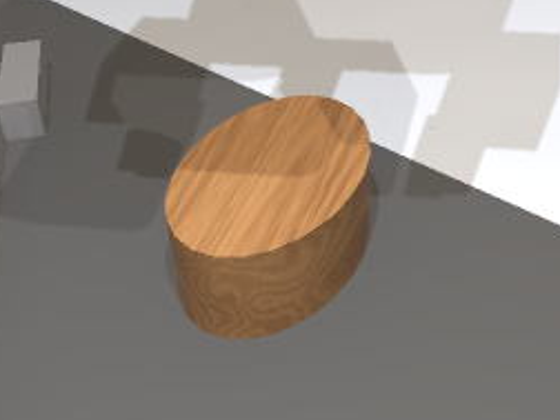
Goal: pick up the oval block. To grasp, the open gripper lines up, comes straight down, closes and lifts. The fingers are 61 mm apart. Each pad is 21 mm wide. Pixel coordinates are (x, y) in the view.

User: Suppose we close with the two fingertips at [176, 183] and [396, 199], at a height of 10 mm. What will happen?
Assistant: It's held firmly, and lifts cleanly.
